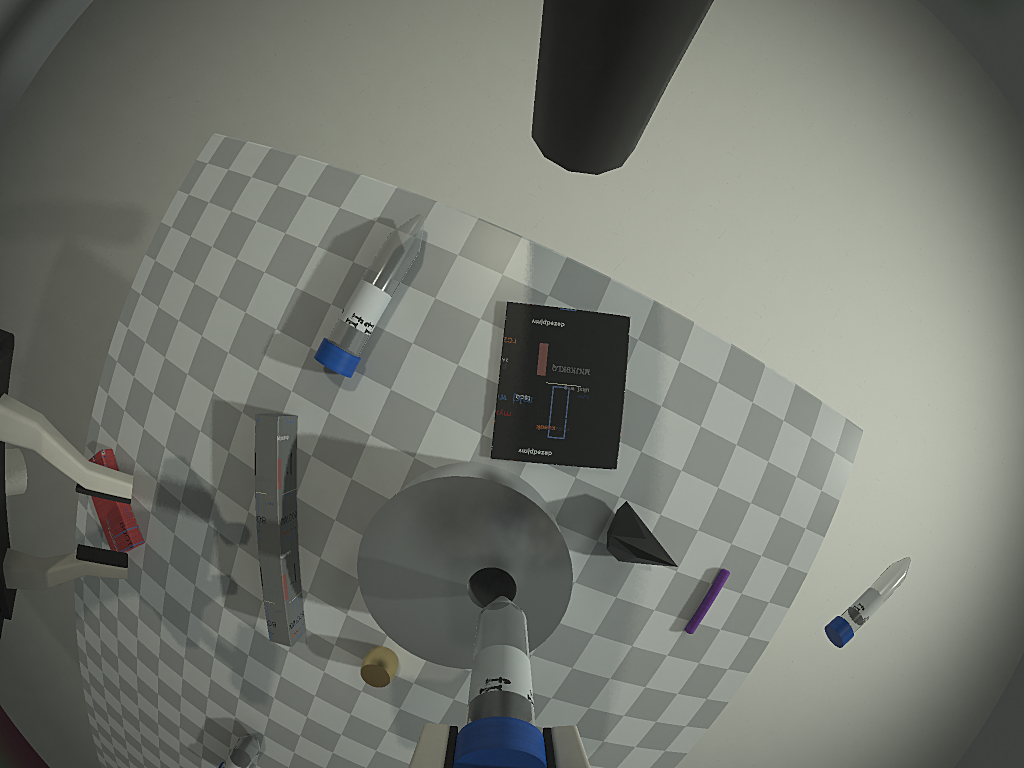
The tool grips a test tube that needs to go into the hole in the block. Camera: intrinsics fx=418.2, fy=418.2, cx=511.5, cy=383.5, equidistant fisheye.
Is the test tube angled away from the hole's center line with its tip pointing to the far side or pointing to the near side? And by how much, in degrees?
3.7° to the near side

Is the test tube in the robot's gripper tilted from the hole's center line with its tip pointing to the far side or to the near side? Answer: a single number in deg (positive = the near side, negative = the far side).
+3.7

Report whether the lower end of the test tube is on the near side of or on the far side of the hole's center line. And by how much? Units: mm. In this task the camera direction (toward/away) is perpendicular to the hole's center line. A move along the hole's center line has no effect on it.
2.3 mm to the far side
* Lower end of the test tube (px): [502, 600]
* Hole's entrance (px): [491, 589]
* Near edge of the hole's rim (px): [492, 567]
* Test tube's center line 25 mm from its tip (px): [501, 629]
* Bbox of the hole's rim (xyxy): [467, 567, 516, 610]
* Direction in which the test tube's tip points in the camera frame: [-0.01, -0.01, 1.00]
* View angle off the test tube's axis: 30.5°
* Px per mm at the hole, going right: 2.1
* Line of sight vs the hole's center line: 25.4°
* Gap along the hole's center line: 7.5 mm
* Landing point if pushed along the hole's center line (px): [502, 593]
